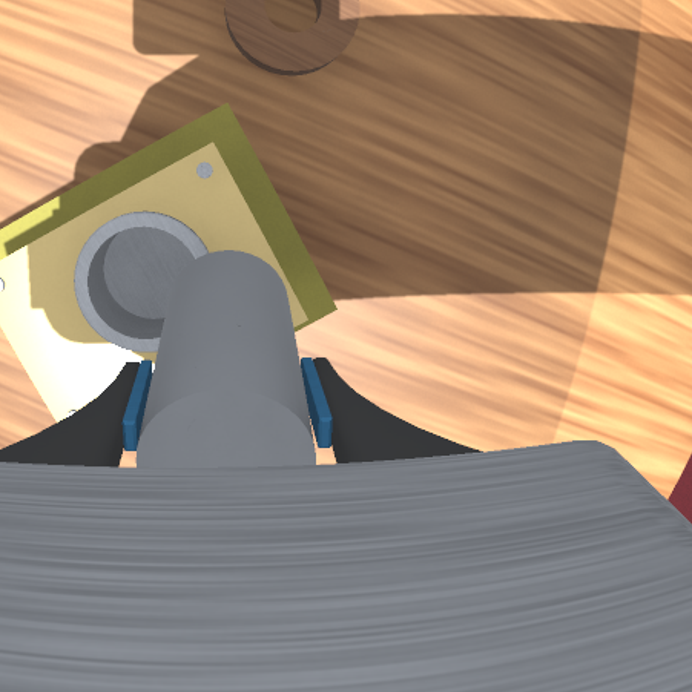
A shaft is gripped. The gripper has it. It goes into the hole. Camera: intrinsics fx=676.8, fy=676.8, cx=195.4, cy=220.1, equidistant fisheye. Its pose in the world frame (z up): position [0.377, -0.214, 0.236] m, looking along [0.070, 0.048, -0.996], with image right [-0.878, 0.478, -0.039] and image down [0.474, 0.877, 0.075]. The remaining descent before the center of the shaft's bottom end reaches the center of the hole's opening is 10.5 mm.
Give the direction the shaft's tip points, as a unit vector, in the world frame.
[-0.12, -0.19, -0.97]

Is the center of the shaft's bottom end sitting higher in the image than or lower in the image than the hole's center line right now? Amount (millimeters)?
Lower, 3.7 mm

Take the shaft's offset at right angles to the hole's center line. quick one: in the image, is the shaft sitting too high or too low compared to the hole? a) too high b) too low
b

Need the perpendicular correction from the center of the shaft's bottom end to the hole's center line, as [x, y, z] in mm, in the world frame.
[17.7, -13.9, 0.0]

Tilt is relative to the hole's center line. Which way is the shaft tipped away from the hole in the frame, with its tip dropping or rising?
rising

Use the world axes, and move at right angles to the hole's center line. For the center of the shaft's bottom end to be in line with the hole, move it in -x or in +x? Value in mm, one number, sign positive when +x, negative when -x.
17.7

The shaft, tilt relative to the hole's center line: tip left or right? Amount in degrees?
Right, 1 degree
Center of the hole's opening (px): [143, 283]
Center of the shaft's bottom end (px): [228, 306]
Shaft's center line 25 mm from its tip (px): [227, 355]
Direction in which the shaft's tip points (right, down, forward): [0.05, -0.30, 0.95]
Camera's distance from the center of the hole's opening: 17.8 cm
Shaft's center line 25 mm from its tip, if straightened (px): [229, 330]
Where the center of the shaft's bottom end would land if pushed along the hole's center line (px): [228, 298]
